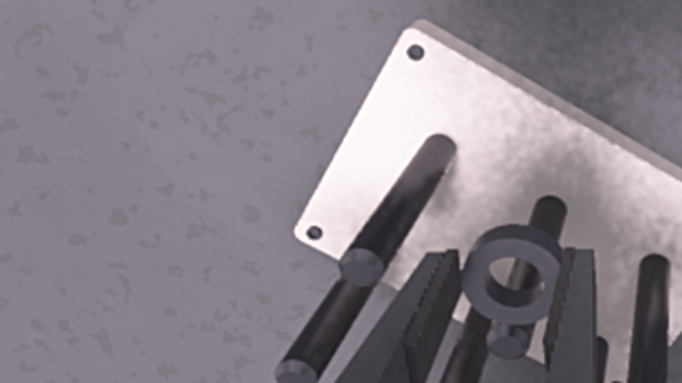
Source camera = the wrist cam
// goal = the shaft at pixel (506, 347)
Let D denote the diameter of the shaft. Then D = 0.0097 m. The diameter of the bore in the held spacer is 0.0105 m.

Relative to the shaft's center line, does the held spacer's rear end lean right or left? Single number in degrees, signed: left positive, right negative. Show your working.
Leading end at (518, 266)
10 mm back along its center line: (506, 303)
If it were straight, that would be at (505, 303)
The difference has a component of 1.2 px right
At about 6.06 px/mm, that's 1.2 / 6.06 = 0.2 mm
Its rear end leans asin(0.2 / 10) = 1° that way, so its leading end points left
Final answer: -1
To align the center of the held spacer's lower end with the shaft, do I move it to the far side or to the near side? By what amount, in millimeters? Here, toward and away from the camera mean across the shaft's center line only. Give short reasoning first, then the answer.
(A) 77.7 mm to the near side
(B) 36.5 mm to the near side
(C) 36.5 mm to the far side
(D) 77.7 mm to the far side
Leading end at (518, 266), shaft at (506, 347)
Gap along the axis ≈ 19.1 mm
Pushed straight on, it lands at (538, 208)
Its miss has a component of 142.9 px to the near side
Scale that way ≈ 3.92 px/mm
Offset = 142.9 / 3.92 = 36.5 mm
Final answer: C
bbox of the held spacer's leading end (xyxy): [467, 223, 568, 307]
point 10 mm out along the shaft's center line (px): (495, 382)
